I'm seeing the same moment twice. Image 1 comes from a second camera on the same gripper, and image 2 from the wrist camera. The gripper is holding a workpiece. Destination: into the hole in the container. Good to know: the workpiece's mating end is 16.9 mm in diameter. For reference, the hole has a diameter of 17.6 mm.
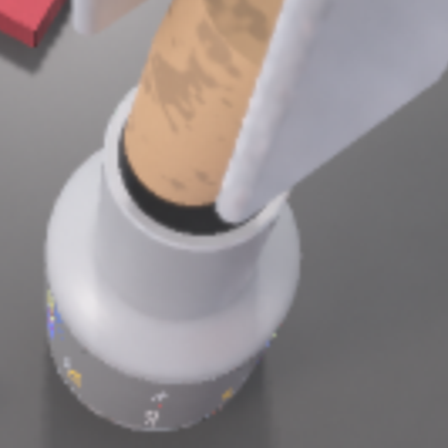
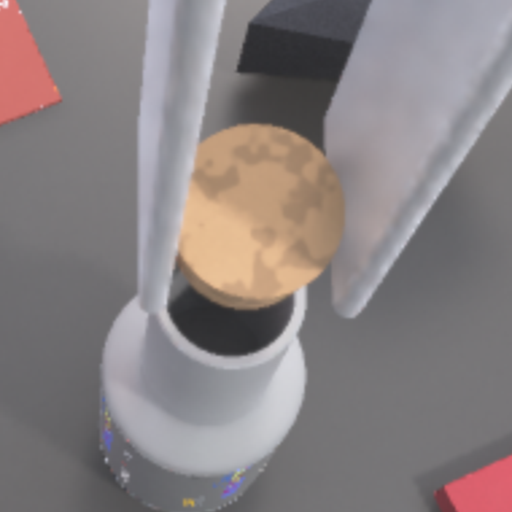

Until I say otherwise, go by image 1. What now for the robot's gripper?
Tilt the workpiece's upper end 9° left and 7° towards the camera, pivoting on its tip. Shift the workpiece 1 mm right and 2 mm away from the camera. Then push it straight in.
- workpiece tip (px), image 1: (187, 143)
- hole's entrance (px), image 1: (199, 155)
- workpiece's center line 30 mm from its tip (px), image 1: (275, 20)
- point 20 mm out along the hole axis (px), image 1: (216, 96)
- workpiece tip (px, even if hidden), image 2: (236, 254)
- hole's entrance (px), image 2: (229, 292)
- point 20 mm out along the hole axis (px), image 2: (245, 245)
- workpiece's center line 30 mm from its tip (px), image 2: (251, 221)
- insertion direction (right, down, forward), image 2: [0.00, 0.37, 0.93]
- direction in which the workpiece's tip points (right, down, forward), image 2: [0.05, 0.19, 0.98]
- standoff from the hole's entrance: 9 mm
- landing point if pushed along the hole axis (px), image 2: (229, 275)
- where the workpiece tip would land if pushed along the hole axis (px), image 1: (181, 167)
